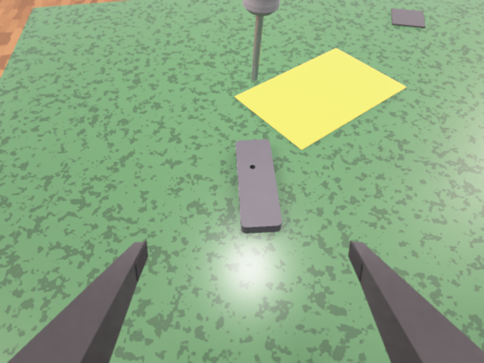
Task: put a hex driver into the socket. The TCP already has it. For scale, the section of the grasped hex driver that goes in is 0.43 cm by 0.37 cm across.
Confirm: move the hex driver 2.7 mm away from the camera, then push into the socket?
No. Tilt the hex driver's upper end 4° left, pivoting on its tip. Then make that move, and guide it straight in.
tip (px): (254, 79)
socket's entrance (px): (252, 166)
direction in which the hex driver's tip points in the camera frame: [-0.06, 0.65, 0.76]
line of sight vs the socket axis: 43°
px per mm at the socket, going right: 1.3
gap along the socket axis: 82.0 mm
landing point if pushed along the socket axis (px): (253, 169)
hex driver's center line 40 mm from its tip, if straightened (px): (255, 14)
